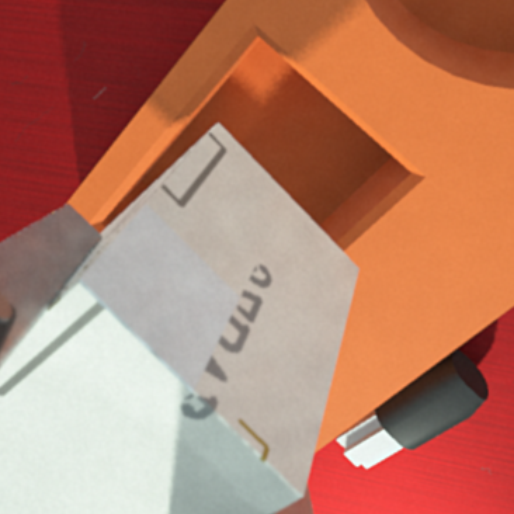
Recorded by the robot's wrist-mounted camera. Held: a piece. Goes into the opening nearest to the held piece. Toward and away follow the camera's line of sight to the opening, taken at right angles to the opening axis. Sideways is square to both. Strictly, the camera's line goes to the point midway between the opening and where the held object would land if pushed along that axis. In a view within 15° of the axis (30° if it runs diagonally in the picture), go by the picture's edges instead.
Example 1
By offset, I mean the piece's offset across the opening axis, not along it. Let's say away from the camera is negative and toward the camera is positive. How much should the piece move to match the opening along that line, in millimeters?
+6.5 mm

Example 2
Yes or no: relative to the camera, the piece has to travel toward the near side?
Yes

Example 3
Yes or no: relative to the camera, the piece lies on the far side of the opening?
Yes

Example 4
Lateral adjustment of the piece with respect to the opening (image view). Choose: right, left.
Right

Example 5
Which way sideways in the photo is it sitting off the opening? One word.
left

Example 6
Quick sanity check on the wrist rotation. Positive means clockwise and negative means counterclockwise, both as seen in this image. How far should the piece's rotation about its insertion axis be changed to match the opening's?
-5°

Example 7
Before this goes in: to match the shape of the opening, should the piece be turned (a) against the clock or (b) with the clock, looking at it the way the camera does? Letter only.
a
